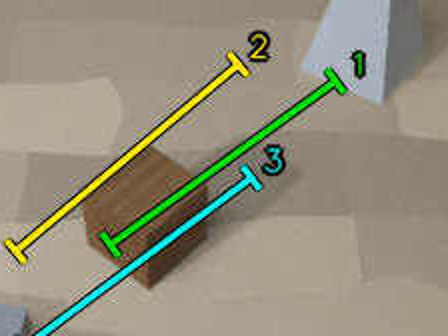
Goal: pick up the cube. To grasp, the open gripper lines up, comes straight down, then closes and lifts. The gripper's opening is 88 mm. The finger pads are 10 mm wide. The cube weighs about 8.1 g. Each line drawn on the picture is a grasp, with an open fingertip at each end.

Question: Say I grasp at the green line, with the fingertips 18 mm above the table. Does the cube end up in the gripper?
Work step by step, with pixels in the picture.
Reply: Open fingertips: [110, 244] and [335, 81]
Way in: clear.
The fingers overlap it by 6 mm from their tips.
Width at the pads: 24 mm
Once gripped, the pads press on it head-on.
Weight: about 8.1 g
Center of mass: [145, 215], 5 mm horizontally from the middle of where it's gripped
The pads can hold that.
Answer: Yes.
